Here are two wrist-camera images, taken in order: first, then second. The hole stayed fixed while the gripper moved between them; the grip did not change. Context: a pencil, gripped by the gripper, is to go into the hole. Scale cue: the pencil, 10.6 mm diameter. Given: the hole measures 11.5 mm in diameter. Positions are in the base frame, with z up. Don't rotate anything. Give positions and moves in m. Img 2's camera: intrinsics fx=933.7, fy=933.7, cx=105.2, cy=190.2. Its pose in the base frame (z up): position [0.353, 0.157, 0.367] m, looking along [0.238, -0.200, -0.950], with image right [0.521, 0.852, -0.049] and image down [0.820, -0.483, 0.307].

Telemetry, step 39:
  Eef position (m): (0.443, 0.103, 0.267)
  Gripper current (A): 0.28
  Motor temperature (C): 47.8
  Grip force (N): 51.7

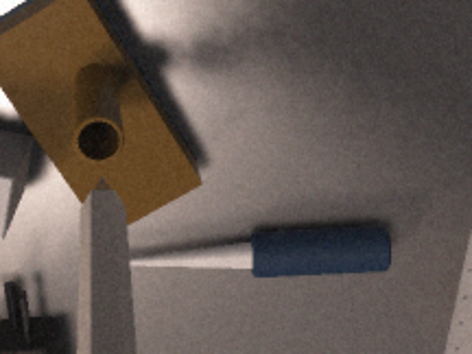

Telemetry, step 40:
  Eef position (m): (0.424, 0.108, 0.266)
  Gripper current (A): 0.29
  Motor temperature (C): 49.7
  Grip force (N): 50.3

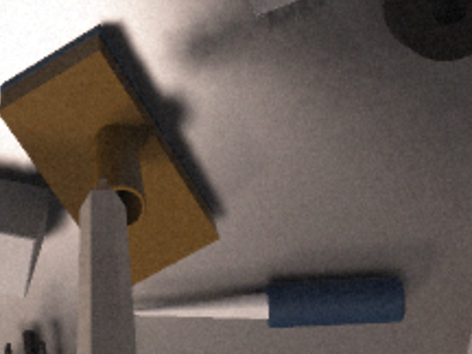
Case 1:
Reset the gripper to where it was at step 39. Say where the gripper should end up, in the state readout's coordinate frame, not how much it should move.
(0.443, 0.103, 0.267)
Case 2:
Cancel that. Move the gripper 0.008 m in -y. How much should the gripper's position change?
(0.000, -0.008, 0.000)
